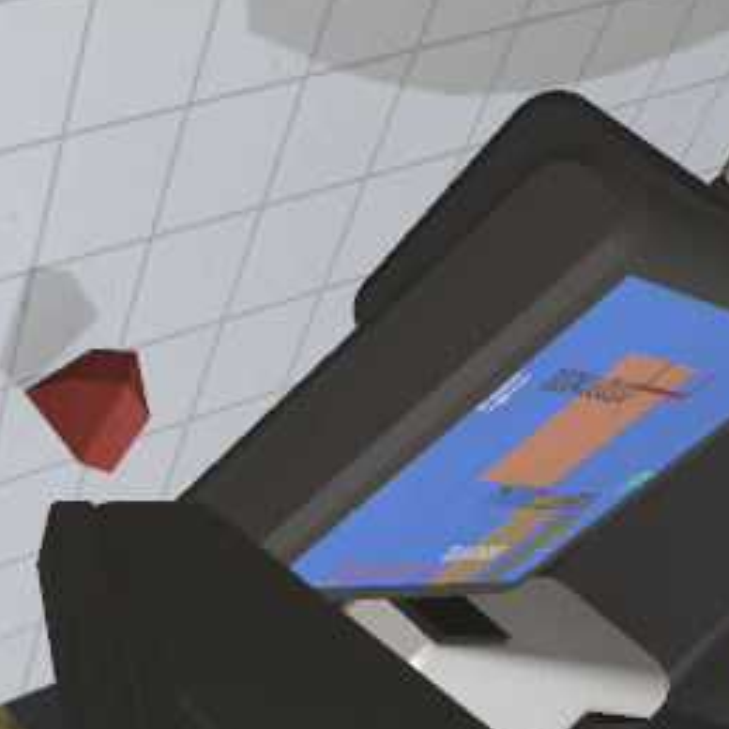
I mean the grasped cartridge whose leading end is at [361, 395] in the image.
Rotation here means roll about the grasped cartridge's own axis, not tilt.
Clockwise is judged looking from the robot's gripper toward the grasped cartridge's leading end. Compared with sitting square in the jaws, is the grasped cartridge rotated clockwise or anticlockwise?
Anticlockwise
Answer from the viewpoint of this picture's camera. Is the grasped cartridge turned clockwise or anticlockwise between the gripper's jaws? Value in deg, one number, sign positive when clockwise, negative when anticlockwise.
10
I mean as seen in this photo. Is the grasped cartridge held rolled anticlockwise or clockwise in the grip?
Clockwise
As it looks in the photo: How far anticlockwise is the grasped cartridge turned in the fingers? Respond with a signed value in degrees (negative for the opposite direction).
-10
